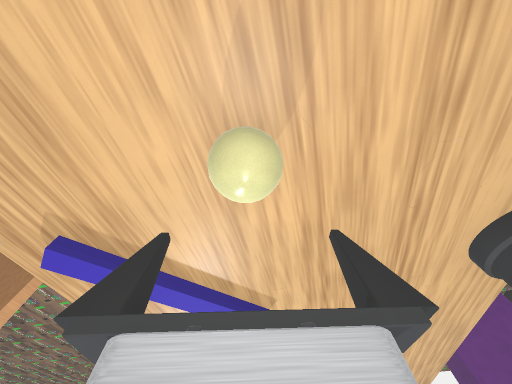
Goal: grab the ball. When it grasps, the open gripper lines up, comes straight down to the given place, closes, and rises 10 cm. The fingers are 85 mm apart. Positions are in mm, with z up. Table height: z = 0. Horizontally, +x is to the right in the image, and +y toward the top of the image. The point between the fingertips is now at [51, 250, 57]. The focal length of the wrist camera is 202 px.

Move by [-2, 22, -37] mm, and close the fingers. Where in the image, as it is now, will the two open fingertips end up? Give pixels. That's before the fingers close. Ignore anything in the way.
[177, 166] and [313, 165]

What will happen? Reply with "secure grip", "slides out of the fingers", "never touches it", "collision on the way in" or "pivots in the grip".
secure grip

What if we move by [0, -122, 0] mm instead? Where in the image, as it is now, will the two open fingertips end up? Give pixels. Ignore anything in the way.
[203, 338] and [301, 335]
